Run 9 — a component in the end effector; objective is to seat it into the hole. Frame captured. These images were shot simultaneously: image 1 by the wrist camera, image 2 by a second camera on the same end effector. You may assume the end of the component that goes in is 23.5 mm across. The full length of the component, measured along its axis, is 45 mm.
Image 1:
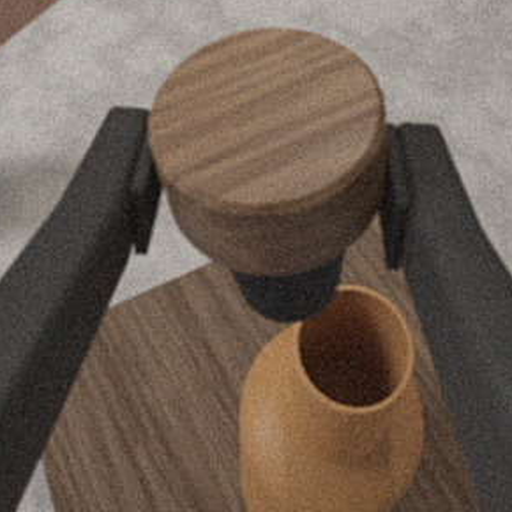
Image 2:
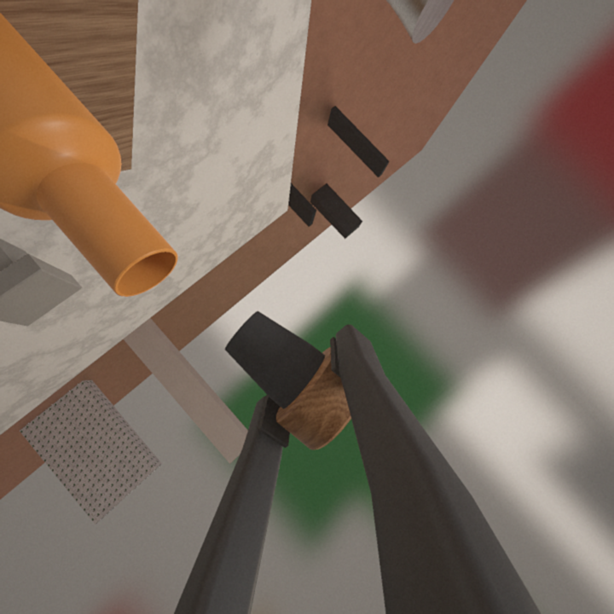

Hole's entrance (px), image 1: (353, 345)
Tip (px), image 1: (288, 272)
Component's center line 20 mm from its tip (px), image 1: (279, 208)
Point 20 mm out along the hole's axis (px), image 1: (363, 312)
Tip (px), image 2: (241, 330)
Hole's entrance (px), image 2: (148, 273)
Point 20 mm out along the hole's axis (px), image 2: (181, 311)
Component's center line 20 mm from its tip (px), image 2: (285, 365)
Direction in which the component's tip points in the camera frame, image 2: [-0.77, -0.63, 0.01]
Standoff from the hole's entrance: 42.3 mm
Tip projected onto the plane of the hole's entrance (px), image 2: (165, 244)
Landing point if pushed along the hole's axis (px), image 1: (280, 351)
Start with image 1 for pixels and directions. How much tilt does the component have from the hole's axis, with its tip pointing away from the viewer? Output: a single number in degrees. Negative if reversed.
-4
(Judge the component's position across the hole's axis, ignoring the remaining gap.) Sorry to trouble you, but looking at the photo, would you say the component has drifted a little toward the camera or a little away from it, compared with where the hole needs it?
toward
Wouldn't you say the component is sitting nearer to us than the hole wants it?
Yes
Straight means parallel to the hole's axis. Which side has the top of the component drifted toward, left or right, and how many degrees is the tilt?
Left, 8°
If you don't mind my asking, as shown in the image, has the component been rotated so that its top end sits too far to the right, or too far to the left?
Its top end sits 8° too far to the left.
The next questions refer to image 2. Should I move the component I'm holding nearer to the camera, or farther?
I should move it farther.
